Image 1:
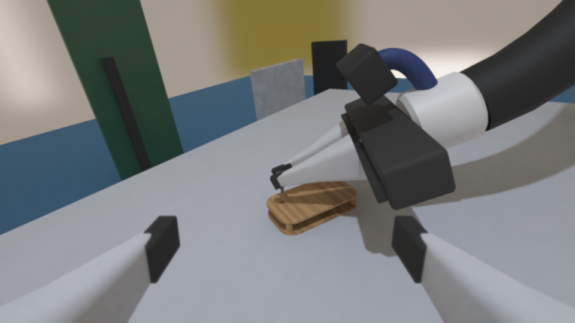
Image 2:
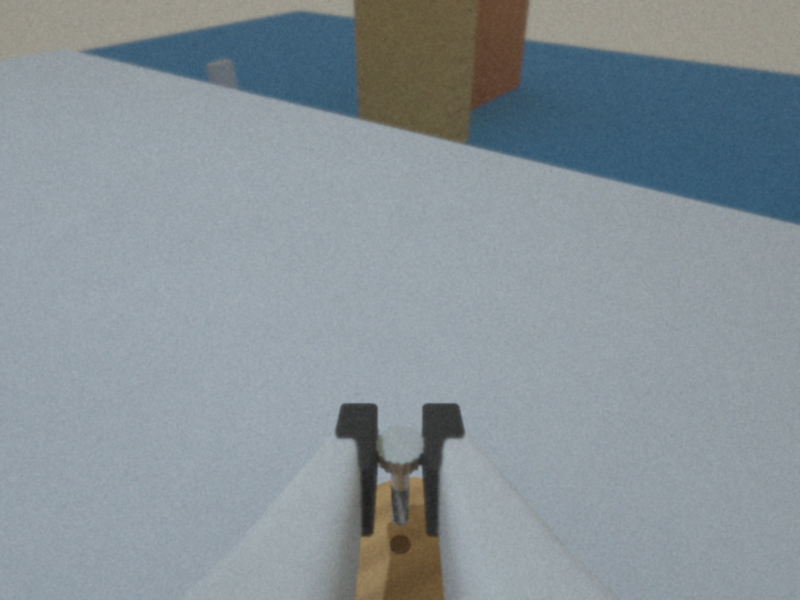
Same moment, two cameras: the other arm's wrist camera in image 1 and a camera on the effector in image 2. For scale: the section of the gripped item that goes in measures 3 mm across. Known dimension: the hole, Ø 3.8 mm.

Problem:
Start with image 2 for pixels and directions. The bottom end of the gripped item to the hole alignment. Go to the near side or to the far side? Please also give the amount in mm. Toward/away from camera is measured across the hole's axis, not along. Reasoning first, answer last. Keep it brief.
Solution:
Image 2: lower end at (400, 518), hole at (400, 544)
Image 1: lower end at (282, 192), hole at (282, 202)
Let g be the gap along the axis, d the offset away from image 2's camera, and s the offset to the right in image 2
s ≈ 0.0 mm
In image 2 it looks 4.0 mm out along the axis: 0.51 g + 0.86 d = 4.0
In image 1 it looks 7.6 mm out along the axis: 0.83 g + 0.07 d + 0.56 s = 7.6
Solving: g = 9.2 mm, d = -0.8 mm
Final answer: far side, 0.8 mm
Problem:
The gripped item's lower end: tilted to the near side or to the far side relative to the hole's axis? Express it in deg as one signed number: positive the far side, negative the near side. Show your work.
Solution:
If it were straight, the gripped item would be seen about 33° from end-on
It's seen about 33° from end-on
Its back end leans 33 - 33 = 0°
Final answer: 0
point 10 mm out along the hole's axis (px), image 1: (281, 192)
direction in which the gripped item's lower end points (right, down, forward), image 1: [0.10, 0.89, 0.44]
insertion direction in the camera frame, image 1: [0.10, 0.89, 0.44]
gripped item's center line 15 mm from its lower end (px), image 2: (400, 460)
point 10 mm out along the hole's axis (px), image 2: (400, 510)
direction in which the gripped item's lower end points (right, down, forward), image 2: [0.00, 0.81, 0.58]
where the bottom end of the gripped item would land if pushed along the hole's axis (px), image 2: (400, 548)
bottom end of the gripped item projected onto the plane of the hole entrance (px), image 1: (283, 202)
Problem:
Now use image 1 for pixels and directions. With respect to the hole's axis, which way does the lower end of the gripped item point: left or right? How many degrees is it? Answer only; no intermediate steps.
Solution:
0 degrees
